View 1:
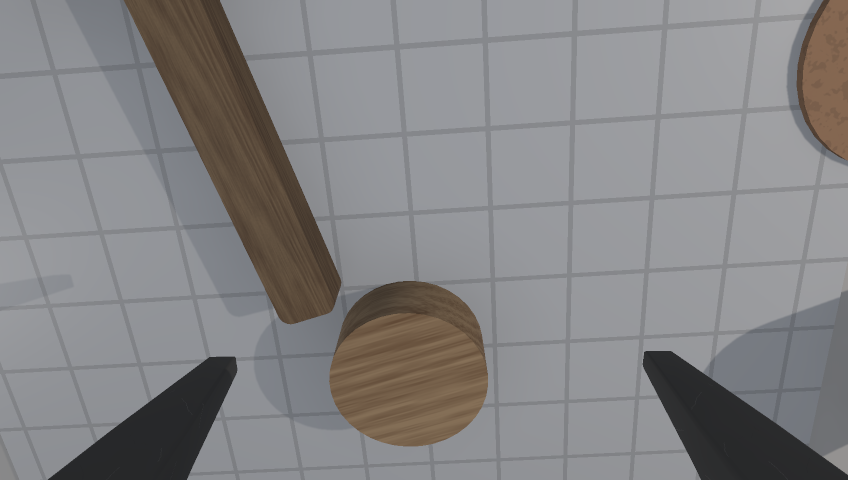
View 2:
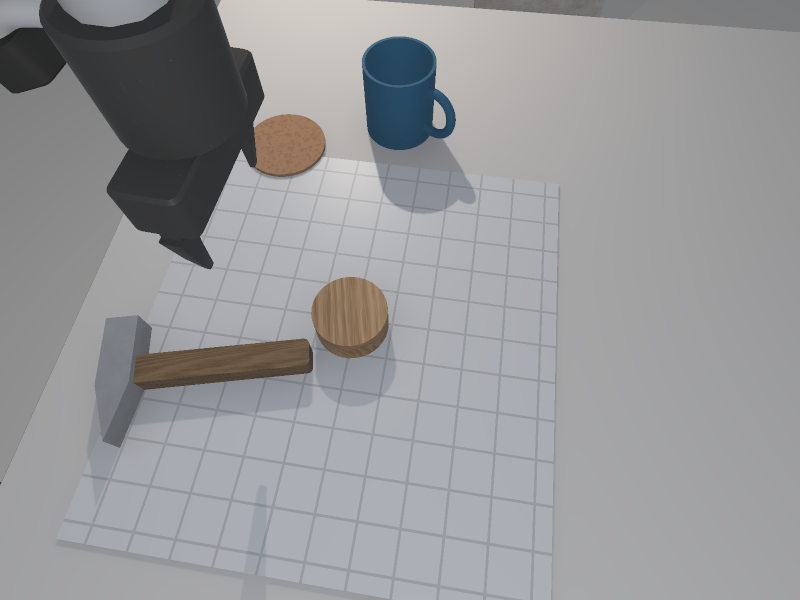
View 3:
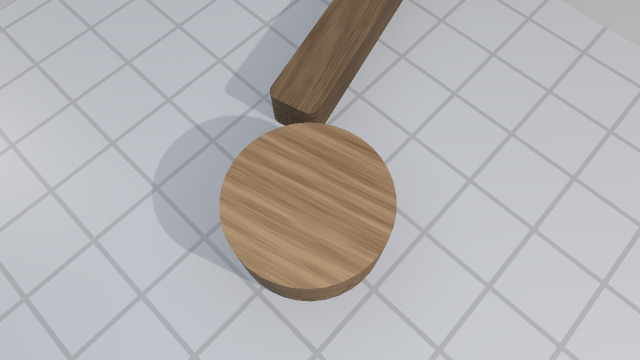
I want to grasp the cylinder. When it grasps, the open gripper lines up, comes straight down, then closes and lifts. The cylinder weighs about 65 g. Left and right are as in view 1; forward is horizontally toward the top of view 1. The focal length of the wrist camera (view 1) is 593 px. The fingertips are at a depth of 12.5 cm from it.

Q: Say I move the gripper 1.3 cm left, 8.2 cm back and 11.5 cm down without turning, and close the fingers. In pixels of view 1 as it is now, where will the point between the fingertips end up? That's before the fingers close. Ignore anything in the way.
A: [404, 373]

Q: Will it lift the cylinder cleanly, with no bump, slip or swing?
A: Yes

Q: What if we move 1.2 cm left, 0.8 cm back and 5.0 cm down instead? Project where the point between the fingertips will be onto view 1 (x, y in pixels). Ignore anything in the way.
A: [397, 289]

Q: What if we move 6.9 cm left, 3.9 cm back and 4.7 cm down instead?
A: [212, 382]
